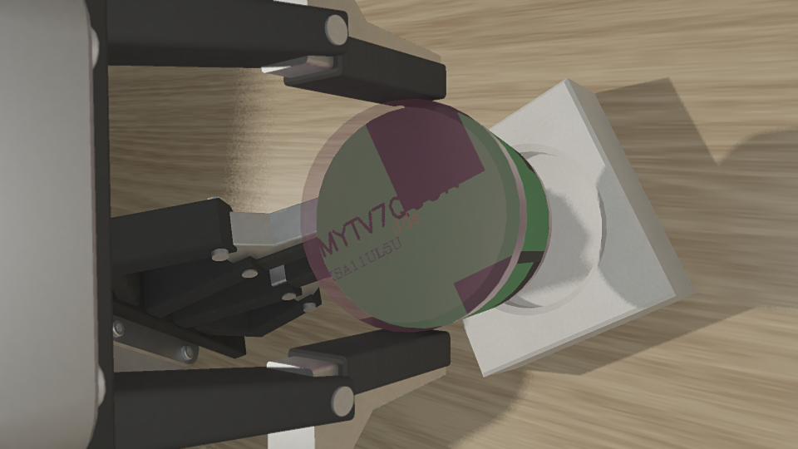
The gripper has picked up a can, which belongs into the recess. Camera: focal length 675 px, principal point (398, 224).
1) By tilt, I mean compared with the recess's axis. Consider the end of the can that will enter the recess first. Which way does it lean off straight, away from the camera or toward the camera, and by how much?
Away from the camera, 16°
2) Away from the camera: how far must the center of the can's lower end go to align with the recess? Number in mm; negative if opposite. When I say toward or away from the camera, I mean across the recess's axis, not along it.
-0.4
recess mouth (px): (522, 229)
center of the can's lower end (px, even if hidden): (463, 223)
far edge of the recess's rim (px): (455, 222)
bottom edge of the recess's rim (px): (514, 307)
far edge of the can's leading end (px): (388, 215)
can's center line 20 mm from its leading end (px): (439, 220)
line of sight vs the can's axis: 15 deg
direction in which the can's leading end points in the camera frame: [0.35, 0.04, 0.94]
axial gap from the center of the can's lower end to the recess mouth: 32.5 mm
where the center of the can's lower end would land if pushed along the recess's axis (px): (520, 229)
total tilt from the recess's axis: 16 deg
